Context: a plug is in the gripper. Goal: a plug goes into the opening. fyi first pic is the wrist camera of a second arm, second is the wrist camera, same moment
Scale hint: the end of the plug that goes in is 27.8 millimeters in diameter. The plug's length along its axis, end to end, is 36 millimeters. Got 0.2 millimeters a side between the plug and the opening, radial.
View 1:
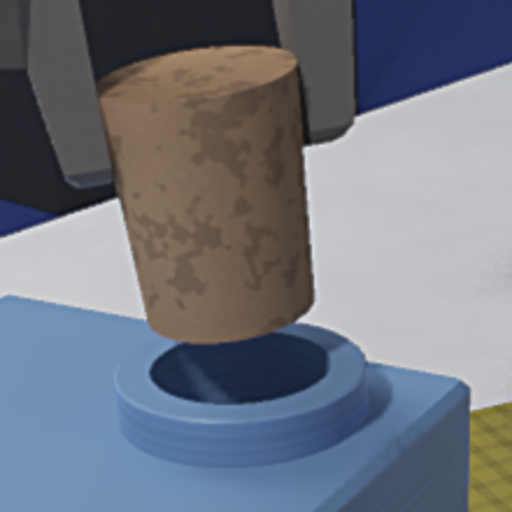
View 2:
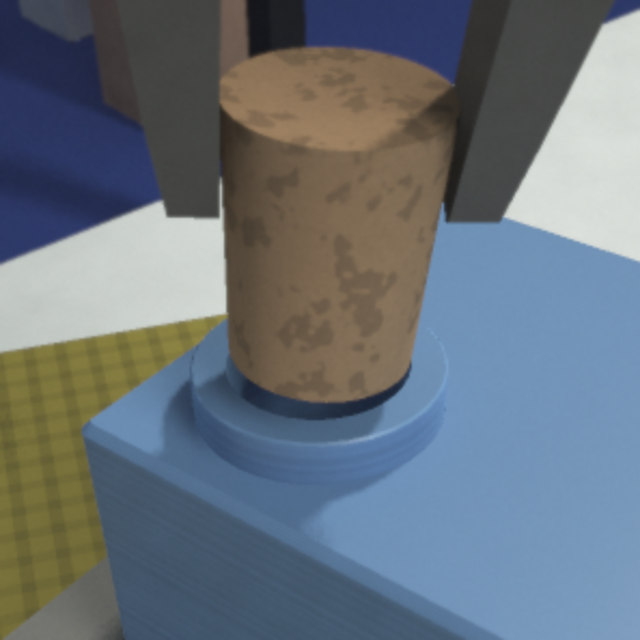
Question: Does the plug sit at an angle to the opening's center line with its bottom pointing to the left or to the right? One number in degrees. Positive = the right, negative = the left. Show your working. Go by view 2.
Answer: Bottom at (320, 346)
30 mm back along its center line: (335, 142)
If it were straight, that would be at (316, 142)
The difference has a component of 19.2 px to the right
At about 8.07 px/mm, that's 19.2 / 8.07 = 2.4 mm
Its top leans asin(2.4 / 30) = 5° that way, so its bottom points to the left
=> -5
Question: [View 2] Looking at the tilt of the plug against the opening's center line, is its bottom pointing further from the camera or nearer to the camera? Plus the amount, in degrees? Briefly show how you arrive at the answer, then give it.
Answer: If it were straight, the plug would be seen about 56° from end-on
It's seen about 56° from end-on
Its top leans 56 - 56 = 0°
=> 0 degrees
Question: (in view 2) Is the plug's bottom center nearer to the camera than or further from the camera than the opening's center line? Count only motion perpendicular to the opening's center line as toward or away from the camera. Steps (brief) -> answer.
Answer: View 2: bottom at (320, 346), opening at (318, 362)
View 1: bottom at (231, 307), opening at (240, 366)
Let g be the gap along the axis, d the offset away from view 2's camera, and s the offset to the right in view 2
s ≈ 0.3 mm
In view 2 it looks 2.2 mm out along the axis: 0.82 g + 0.58 d = 2.2
In view 1 it looks 9.0 mm out along the axis: 0.92 g - 0.4 d - 0.03 s = 9.0
Solving: g = 7.1 mm, d = -6.2 mm
=> nearer
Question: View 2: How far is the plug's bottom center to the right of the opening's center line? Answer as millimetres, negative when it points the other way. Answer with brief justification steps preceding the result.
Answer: Bottom at (320, 346), opening at (318, 362)
Gap along the axis ≈ 7.1 mm
Pushed straight in, it lands at (320, 387)
Its miss has a component of 2.2 px to the right
Scale that way ≈ 6.71 px/mm
Offset = 2.2 / 6.71 = 0.3 mm
=> +0.3
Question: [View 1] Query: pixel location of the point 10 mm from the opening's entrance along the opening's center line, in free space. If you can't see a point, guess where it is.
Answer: (236, 304)
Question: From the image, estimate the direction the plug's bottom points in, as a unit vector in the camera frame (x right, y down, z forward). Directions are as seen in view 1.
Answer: [0.13, 0.85, 0.51]
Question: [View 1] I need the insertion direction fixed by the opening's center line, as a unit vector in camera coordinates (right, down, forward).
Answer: [0.05, 0.86, 0.51]
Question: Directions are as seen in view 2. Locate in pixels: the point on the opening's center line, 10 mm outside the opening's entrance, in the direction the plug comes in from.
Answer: (317, 304)
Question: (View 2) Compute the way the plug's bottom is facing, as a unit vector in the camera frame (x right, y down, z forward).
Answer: [-0.04, 0.70, 0.72]
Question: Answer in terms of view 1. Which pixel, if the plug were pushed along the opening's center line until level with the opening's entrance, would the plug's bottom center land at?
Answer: (234, 350)
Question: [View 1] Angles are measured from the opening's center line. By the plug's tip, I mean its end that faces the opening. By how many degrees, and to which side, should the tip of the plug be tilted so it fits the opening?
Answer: 5° to the left
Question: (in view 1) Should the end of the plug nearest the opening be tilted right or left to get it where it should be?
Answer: left
